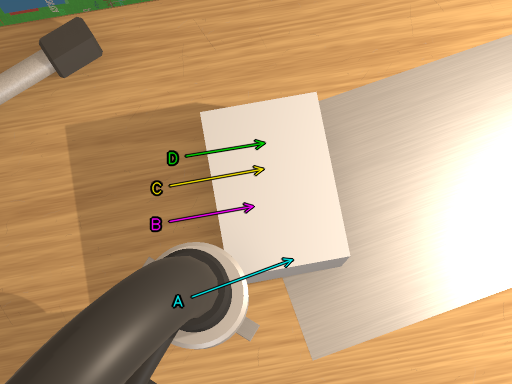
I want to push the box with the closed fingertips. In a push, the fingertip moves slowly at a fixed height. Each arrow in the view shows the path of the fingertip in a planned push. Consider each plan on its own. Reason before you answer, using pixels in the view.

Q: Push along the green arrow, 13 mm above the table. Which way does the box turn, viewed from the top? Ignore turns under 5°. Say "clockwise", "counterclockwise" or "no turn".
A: Center of mass: (273, 192)
Path: (186, 156) to (263, 143)
Looking along the push, its line passes 52 mm left of the center of mass.
Pushing on the left turns it clockwise.
Answer: clockwise

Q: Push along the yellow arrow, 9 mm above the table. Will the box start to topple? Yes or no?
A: Center of mass: (273, 192)
Path: (170, 185) to (262, 169)
The push is 9 mm up, and the edge of the base is 54 mm past the center of mass.
Tipping takes table friction over about 6.0, and most tables have less.
Answer: No
